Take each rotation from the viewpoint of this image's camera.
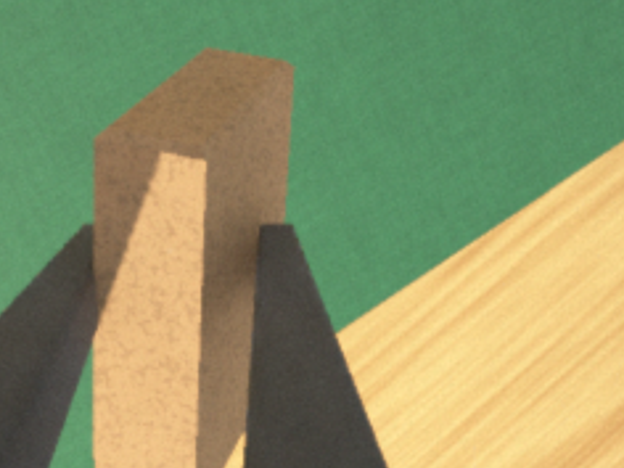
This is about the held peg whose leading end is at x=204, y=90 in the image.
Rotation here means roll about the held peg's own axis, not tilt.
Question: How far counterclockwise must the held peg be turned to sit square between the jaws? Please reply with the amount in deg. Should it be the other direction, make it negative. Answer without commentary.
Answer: 17.9
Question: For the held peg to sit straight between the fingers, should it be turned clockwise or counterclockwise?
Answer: Counterclockwise
